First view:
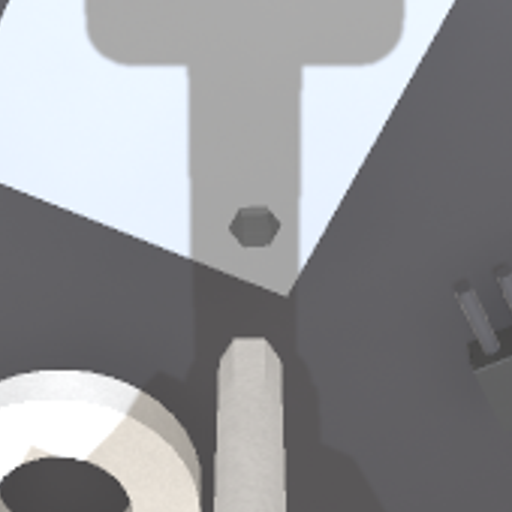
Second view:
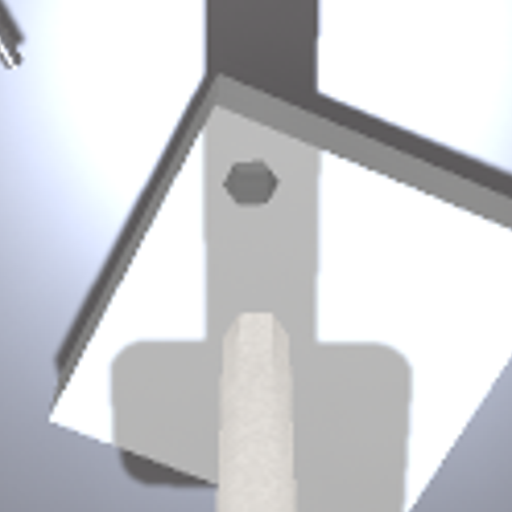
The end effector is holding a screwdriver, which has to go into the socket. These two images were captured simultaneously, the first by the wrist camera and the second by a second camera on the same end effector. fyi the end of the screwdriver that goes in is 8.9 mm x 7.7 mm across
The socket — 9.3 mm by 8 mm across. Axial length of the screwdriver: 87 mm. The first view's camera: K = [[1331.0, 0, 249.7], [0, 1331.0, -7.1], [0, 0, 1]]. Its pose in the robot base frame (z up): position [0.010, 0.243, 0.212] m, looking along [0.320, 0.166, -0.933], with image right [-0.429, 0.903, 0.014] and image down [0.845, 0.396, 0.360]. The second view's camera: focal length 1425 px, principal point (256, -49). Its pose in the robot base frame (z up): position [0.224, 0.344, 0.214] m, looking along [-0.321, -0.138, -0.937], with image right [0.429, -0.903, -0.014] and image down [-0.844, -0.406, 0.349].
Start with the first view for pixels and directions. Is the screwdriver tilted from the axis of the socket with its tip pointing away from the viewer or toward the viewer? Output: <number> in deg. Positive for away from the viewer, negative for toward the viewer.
0
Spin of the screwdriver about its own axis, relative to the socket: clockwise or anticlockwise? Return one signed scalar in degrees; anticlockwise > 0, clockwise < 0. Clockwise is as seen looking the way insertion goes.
-3
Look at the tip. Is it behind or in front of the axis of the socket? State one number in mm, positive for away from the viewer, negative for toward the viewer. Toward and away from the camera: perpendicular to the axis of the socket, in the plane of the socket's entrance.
-1.4
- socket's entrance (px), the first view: (254, 226)
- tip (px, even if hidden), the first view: (250, 359)
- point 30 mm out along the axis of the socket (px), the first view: (258, 330)
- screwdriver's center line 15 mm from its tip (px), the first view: (250, 427)
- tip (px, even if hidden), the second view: (256, 334)
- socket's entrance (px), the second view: (250, 183)
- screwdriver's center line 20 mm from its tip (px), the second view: (256, 432)
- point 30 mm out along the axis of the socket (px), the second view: (247, 288)
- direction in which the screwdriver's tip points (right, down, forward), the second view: [0.00, -0.35, 0.93]
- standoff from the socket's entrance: 39.0 mm
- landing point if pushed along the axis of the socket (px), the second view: (259, 190)
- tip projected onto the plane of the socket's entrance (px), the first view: (246, 219)
